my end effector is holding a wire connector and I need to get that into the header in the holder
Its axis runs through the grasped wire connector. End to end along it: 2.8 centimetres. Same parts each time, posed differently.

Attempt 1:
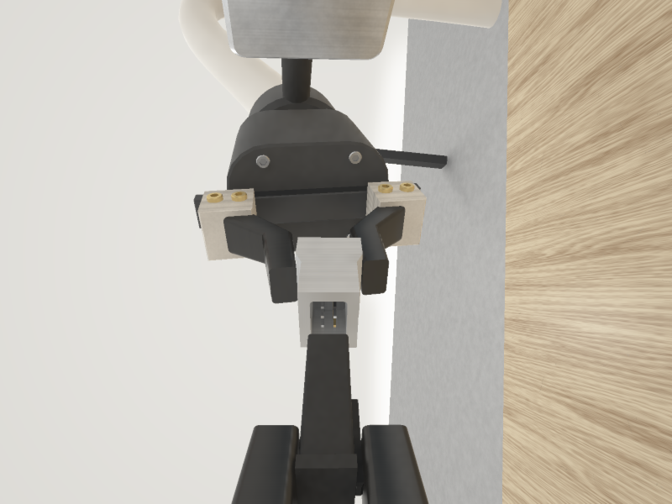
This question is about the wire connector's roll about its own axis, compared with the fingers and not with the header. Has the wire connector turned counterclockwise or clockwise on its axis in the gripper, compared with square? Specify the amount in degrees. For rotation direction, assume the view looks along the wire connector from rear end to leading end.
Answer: 0 deg

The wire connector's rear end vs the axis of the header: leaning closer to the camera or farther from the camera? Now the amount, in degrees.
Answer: 0 deg

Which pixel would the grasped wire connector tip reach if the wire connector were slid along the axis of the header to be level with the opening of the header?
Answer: (328, 321)

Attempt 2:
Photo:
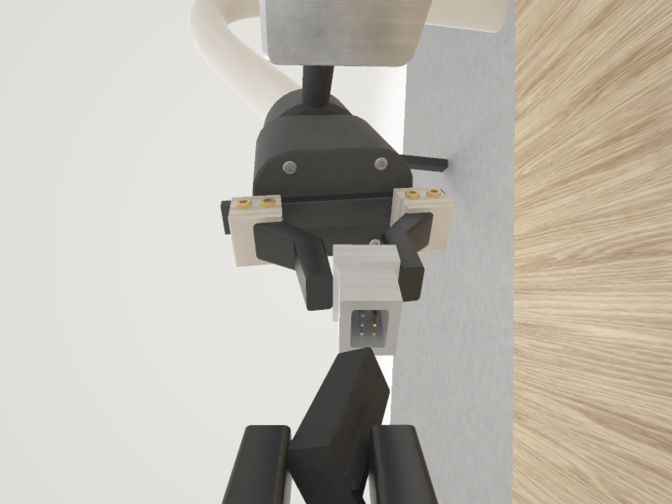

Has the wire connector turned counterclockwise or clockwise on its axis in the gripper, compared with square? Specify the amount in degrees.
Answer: Counterclockwise, 25 deg

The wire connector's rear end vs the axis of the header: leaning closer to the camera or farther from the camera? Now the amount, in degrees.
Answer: Closer, 14 deg

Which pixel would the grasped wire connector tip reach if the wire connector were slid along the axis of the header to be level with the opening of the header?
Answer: (360, 339)

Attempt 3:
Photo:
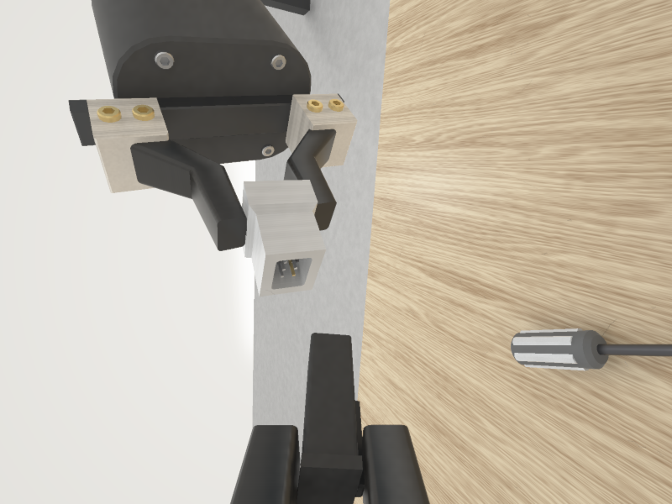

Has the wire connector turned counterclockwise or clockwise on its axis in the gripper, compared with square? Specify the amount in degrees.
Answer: Clockwise, 6 deg

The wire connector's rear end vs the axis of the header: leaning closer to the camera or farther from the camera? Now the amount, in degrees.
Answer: Closer, 25 deg

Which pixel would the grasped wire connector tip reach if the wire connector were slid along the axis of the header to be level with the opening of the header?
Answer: (304, 272)

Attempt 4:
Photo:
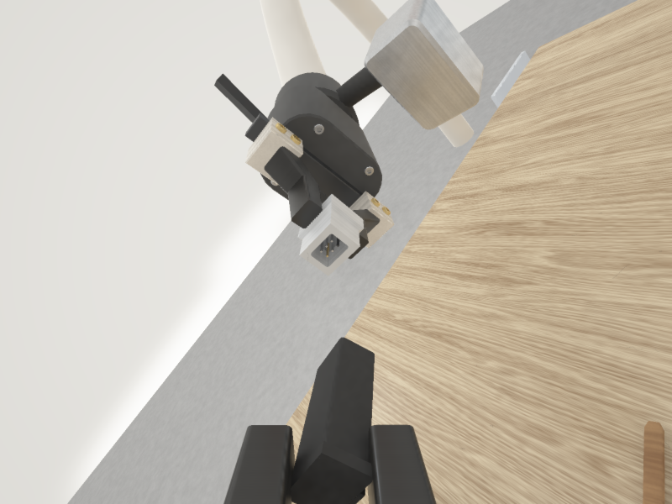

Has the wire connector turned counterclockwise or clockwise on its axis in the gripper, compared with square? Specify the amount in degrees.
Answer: Clockwise, 28 deg

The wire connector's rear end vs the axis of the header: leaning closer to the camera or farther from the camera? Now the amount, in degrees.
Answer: Closer, 5 deg

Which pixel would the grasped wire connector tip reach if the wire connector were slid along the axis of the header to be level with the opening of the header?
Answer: (344, 233)
